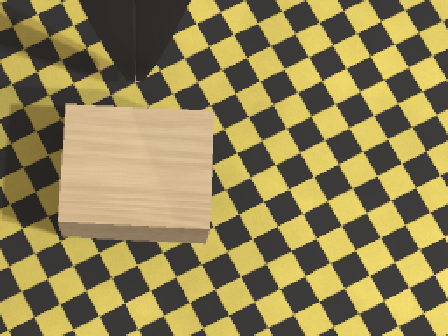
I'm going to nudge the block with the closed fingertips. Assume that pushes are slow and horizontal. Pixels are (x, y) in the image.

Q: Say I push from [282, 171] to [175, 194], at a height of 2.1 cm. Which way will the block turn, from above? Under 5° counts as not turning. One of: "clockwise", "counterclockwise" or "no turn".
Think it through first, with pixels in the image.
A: In the image, it goes mostly left.
The center of mass is at [137, 175]. Projected to the push's height, it's at [137, 170].
The push's line passes below the center of mass.
Pushing left, below the center of mass, turns it clockwise.
Answer: clockwise
